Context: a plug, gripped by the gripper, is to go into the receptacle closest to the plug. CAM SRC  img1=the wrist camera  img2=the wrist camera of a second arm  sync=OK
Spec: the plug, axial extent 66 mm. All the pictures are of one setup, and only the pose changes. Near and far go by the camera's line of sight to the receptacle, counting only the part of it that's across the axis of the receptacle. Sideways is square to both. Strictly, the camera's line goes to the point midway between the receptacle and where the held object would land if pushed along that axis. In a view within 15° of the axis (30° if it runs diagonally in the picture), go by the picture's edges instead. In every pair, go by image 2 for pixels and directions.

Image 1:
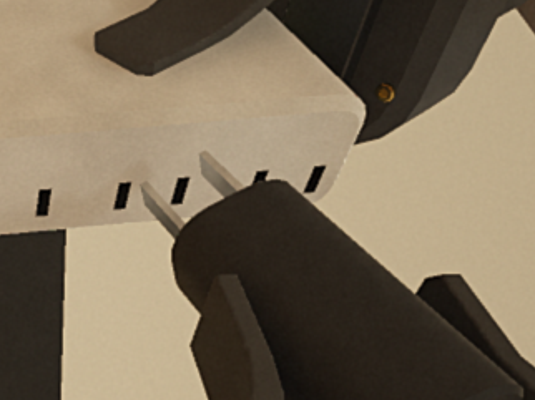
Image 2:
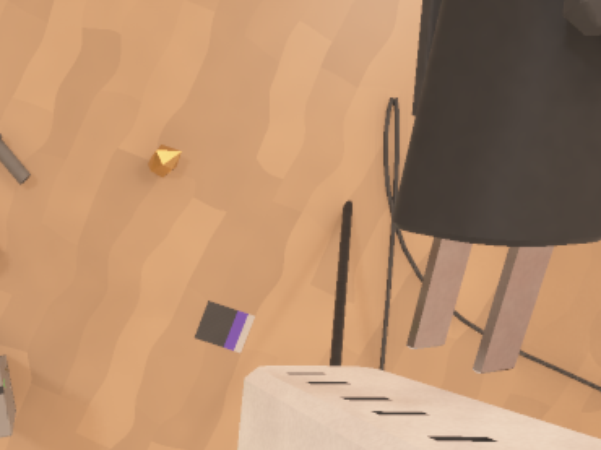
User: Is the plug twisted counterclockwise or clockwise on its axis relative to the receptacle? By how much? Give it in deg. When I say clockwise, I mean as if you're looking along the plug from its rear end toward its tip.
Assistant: Counterclockwise, 21°

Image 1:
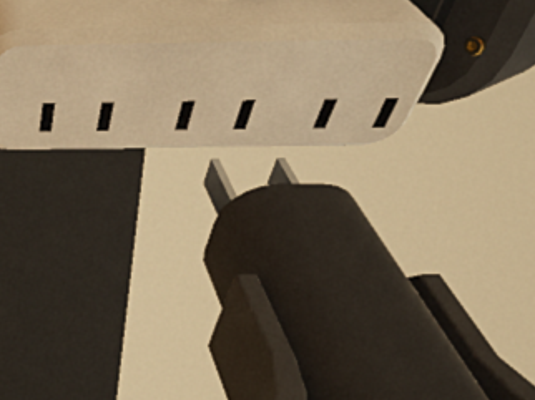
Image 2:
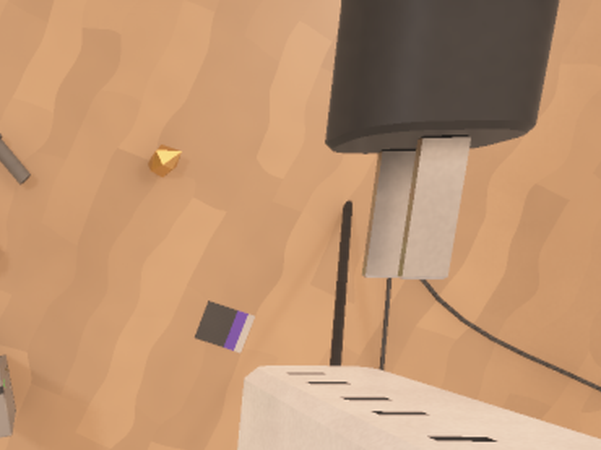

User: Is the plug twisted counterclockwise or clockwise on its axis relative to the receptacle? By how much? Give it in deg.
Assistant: 0°
